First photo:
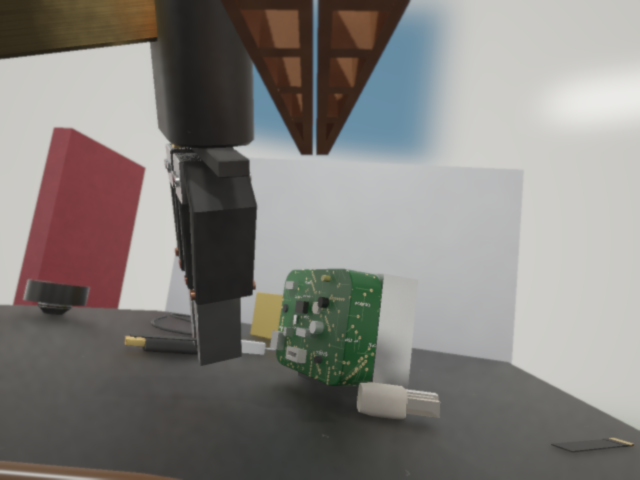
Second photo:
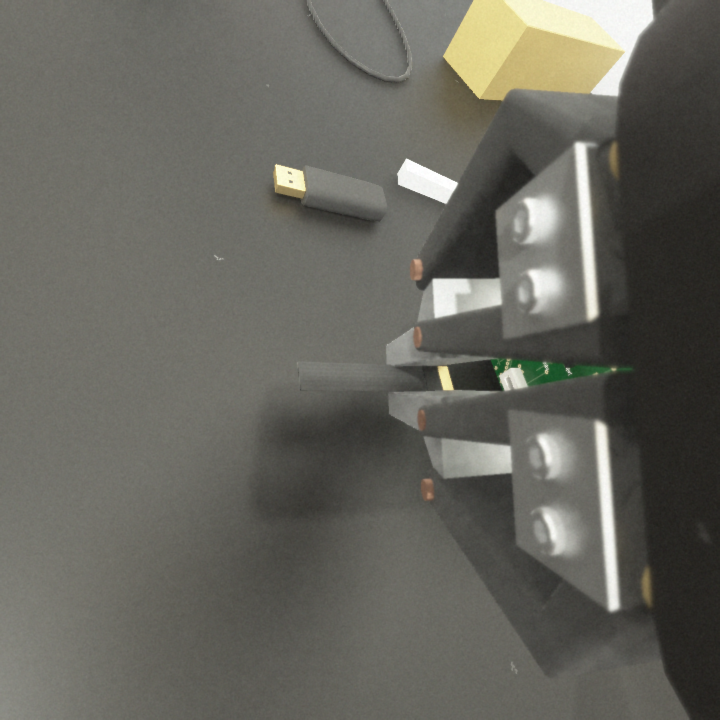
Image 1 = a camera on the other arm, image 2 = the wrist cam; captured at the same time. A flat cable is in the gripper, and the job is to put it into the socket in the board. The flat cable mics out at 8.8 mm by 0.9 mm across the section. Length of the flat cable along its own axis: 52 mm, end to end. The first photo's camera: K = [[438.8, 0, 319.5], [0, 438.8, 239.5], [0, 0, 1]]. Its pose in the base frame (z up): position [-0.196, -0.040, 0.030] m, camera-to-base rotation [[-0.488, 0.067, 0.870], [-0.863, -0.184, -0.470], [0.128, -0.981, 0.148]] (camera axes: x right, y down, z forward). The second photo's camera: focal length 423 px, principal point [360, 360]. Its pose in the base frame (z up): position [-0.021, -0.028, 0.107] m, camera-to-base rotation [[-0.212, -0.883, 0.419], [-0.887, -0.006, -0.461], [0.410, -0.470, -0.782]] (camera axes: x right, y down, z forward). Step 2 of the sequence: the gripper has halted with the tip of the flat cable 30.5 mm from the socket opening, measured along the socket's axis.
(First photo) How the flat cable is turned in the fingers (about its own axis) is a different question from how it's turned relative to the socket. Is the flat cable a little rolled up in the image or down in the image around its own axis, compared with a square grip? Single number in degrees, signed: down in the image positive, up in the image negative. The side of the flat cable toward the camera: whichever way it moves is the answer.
-23

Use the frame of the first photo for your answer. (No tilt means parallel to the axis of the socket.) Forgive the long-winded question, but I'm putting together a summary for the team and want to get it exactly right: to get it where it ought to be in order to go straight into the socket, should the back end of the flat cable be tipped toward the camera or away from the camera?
Toward

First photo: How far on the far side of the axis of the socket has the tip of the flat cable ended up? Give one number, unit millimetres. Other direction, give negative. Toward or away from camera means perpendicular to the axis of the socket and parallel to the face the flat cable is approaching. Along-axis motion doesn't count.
2.5

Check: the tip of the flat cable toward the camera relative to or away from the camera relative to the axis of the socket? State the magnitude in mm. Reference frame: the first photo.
2.5 mm away

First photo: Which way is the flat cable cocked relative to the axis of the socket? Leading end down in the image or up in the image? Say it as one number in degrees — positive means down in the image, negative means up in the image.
-1

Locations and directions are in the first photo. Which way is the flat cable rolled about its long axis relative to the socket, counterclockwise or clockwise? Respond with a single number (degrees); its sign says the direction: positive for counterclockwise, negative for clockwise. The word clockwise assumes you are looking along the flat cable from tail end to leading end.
-1

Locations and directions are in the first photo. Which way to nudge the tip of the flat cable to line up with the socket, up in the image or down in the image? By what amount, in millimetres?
4.1 mm down

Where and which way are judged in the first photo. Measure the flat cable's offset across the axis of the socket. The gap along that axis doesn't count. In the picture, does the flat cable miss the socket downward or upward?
It misses upward in the picture.
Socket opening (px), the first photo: [291, 354]
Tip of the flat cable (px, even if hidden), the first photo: [237, 342]
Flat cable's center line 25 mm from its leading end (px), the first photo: [188, 338]
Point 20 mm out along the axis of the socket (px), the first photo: [257, 351]
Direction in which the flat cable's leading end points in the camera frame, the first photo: [0.88, 0.17, 0.44]
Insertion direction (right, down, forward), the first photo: [0.86, 0.18, 0.47]
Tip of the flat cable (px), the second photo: [449, 378]
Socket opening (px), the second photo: [511, 389]
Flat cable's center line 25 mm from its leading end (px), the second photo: [383, 377]
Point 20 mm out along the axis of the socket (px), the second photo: [469, 390]
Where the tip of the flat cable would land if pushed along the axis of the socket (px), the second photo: [515, 377]
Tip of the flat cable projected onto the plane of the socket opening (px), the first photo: [290, 346]

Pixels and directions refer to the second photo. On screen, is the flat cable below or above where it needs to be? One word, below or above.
above

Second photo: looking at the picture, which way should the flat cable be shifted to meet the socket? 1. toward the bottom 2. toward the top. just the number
1
